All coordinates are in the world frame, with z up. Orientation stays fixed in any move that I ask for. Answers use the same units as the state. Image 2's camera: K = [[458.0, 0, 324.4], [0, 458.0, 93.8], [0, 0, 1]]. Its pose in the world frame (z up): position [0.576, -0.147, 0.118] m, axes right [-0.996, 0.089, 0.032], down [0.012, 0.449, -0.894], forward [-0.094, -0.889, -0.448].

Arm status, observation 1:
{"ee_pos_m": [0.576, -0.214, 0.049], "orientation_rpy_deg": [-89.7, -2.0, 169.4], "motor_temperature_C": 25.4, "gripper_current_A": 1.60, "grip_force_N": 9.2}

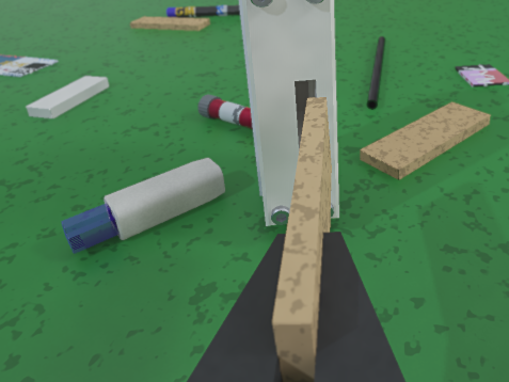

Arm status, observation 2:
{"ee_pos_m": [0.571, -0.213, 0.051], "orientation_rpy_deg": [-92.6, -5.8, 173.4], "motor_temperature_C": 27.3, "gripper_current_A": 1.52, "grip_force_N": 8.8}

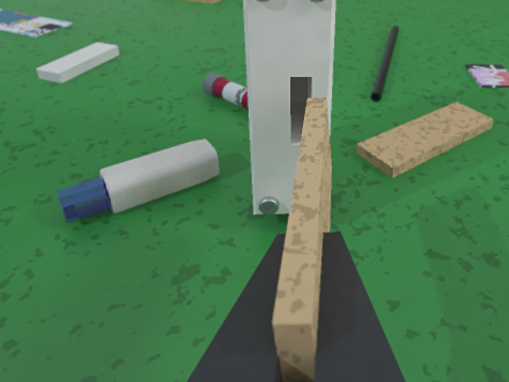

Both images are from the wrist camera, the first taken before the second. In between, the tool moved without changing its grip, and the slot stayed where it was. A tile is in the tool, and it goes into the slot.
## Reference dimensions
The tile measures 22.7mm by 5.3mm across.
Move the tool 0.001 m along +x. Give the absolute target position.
[0.572, -0.213, 0.051]
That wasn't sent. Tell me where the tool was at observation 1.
[0.576, -0.214, 0.049]
